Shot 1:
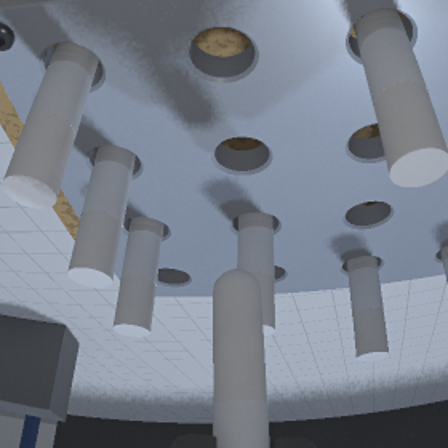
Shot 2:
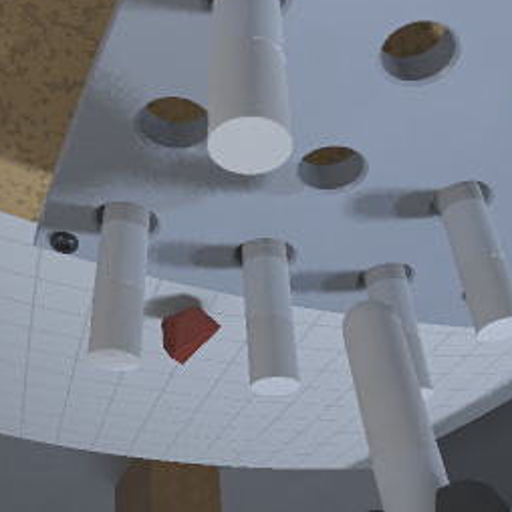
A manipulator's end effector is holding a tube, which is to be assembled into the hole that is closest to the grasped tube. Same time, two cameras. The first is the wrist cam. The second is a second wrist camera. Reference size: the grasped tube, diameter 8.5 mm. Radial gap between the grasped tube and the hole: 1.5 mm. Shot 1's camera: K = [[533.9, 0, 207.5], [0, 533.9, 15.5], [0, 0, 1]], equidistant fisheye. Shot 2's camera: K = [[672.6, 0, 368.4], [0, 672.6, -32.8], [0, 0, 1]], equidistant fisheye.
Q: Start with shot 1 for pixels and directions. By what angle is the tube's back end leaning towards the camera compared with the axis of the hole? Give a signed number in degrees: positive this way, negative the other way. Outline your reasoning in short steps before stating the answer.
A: Tip at (236, 271)
30 mm back along its center line: (241, 432)
If it were straight, that would be at (230, 431)
The difference has a component of 0.5 px further from the camera
At about 0.97 px/mm, that's 0.5 / 0.97 = 0.5 mm
Its back end leans asin(0.5 / 30) = 1° that way, so its tip points nearer to the camera
Answer: -1

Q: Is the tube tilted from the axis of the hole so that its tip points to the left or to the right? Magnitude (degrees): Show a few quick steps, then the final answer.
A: Tip at (236, 271)
30 mm back along its center line: (241, 432)
If it were straight, that would be at (230, 431)
The difference has a component of 10.2 px to the right
At about 6.51 px/mm, that's 10.2 / 6.51 = 1.6 mm
Its back end leans asin(1.6 / 30) = 3° that way, so its tip points to the left
Answer: 3° left

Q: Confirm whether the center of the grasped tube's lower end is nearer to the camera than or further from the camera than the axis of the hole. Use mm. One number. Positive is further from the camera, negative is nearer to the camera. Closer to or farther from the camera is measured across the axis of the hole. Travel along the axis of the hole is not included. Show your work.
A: Shot 1: tip at (236, 271), hole at (242, 157)
Shot 2: tip at (365, 304), hole at (331, 171)
Let g be the gap along the axis, d the offset away from shot 1's camera, and s the offset to the right in shot 1
s ≈ -0.7 mm
In shot 1 it looks 21.3 mm out along the axis: 0.78 g + 0.63 d = 21.3
In shot 2 it looks 1.8 mm across the axis (right is positive): 0.75 d + 0.66 s = 1.8
Solving: g = 24.9 mm, d = 3.0 mm
Answer: +3.0
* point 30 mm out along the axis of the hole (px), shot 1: (239, 289)
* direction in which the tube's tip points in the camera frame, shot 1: [0.00, -0.60, 0.80]
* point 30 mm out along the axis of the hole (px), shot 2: (357, 328)
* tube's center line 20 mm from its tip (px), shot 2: (396, 425)
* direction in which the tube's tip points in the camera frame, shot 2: [-0.20, -0.50, 0.84]
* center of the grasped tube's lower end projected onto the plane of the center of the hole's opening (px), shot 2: (343, 179)
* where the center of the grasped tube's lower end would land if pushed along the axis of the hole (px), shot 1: (238, 166)
